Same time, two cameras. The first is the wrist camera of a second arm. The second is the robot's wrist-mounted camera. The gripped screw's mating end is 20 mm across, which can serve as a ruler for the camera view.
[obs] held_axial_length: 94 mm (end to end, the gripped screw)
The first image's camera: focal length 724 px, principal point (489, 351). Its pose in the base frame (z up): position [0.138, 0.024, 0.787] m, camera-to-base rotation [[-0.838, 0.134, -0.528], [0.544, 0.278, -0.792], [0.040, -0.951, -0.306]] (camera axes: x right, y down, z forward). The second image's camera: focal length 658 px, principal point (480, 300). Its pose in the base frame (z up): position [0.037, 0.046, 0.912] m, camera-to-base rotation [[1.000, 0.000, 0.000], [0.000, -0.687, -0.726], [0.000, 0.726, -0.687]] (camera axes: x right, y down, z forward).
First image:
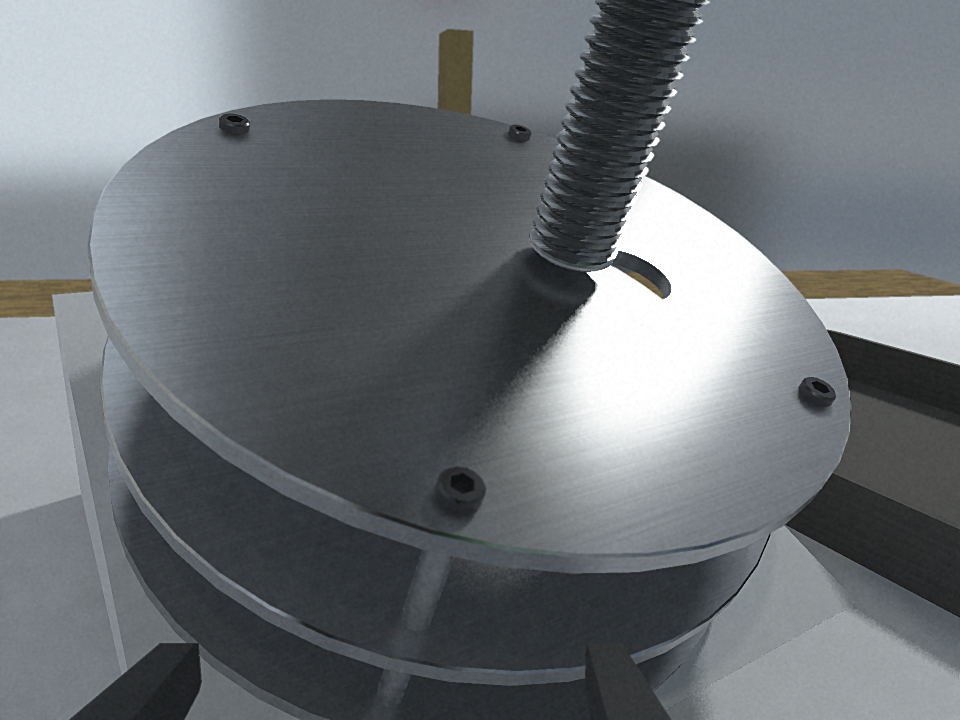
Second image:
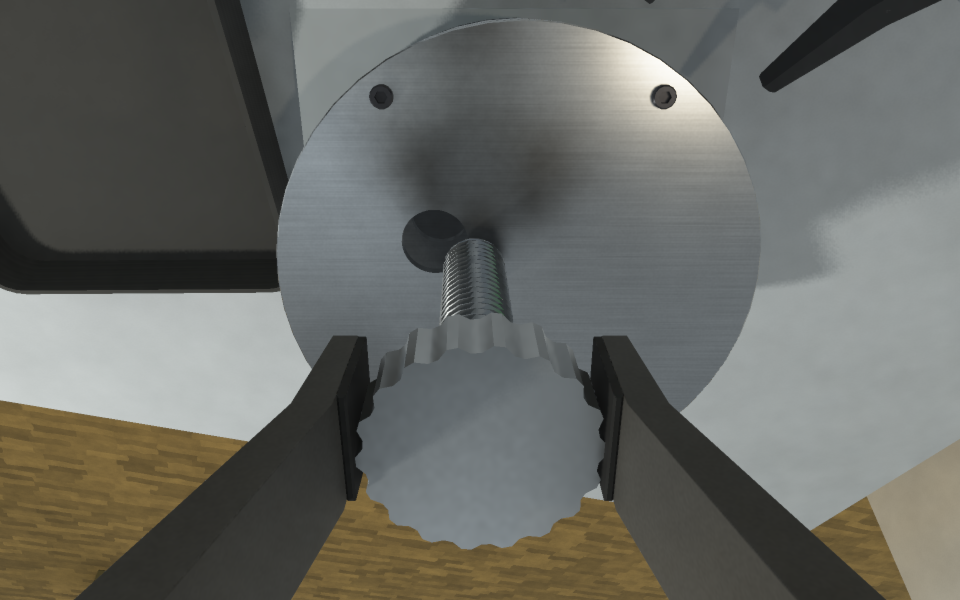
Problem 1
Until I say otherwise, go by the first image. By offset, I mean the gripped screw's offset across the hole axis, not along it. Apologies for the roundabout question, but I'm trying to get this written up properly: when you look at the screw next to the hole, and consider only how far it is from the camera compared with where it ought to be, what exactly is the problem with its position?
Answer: It's too close to the camera

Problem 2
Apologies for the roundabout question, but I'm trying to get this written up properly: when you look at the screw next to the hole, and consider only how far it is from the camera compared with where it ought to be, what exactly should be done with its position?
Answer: Move it farther from the camera

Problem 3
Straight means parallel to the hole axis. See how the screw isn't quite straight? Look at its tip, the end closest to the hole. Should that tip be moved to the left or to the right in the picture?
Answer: Left

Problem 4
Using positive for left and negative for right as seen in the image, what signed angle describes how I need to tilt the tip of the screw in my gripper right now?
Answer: 2°

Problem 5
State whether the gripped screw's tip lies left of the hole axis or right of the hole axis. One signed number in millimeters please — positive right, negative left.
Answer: -13.6

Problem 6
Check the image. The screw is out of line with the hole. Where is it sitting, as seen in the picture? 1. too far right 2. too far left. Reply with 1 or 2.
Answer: 2

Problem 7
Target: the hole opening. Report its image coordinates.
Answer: (627, 274)

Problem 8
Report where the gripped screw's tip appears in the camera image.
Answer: (570, 249)

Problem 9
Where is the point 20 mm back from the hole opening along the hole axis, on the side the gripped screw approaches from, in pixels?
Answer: (661, 194)

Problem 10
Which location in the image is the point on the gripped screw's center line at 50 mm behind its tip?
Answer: (648, 9)

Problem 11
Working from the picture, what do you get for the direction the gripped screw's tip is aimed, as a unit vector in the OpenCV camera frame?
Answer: [-0.21, 0.78, 0.58]

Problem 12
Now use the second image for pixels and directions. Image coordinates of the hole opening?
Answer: (434, 242)

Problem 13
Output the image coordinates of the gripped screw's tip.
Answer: (473, 266)

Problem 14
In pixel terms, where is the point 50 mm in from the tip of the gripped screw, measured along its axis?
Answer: (477, 342)

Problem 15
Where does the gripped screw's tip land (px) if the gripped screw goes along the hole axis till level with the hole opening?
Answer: (474, 262)

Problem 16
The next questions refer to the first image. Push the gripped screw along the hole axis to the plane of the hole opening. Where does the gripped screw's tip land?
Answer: (566, 260)

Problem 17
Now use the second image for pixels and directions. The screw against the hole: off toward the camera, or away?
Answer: away
